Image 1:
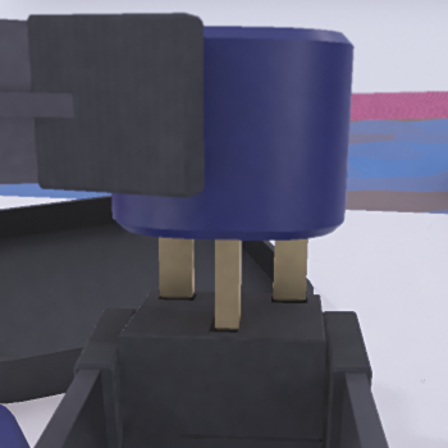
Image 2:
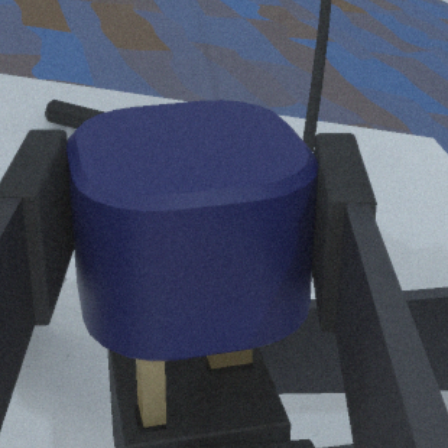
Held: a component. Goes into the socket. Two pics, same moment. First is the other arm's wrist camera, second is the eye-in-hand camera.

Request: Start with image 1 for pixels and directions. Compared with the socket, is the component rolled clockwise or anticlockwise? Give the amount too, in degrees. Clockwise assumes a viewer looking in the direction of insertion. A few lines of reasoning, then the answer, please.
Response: Across its tip, its midline runs from (153,309) to (307,313)
Matched to the socket, that would run from (154,308) to (307,313)
So it's rolled about 2° anticlockwise
Final answer: 2° anticlockwise

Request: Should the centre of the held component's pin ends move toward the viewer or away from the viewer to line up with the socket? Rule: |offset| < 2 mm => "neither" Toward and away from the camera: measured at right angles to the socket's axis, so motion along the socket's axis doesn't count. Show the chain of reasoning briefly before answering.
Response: Image 1: tip at (230,311), socket at (229,312)
Image 2: tip at (190,366), socket at (190,368)
Let g be the gap along the axis, d the offset away from image 1's camera, and s the offset to the right in image 1
s ≈ 0.3 mm
In image 1 it looks 0.2 mm out along the axis: 0.96 g + 0.29 d = 0.2
In image 2 it looks 0.0 mm across the axis (right is positive): -0.96 d - 0.26 s = 0.0
Solving: g = 0.2 mm, d = -0.1 mm
Final answer: neither
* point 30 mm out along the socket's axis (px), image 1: (229,144)
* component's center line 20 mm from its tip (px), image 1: (231,202)
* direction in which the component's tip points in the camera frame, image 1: [-0.02, 0.95, 0.30]
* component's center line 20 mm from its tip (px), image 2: (190,279)
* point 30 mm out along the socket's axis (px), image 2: (189,233)
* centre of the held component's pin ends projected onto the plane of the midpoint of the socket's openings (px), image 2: (190,367)
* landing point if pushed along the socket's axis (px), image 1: (230,312)

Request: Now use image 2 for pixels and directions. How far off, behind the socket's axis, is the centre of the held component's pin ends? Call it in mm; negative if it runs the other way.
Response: 0.3
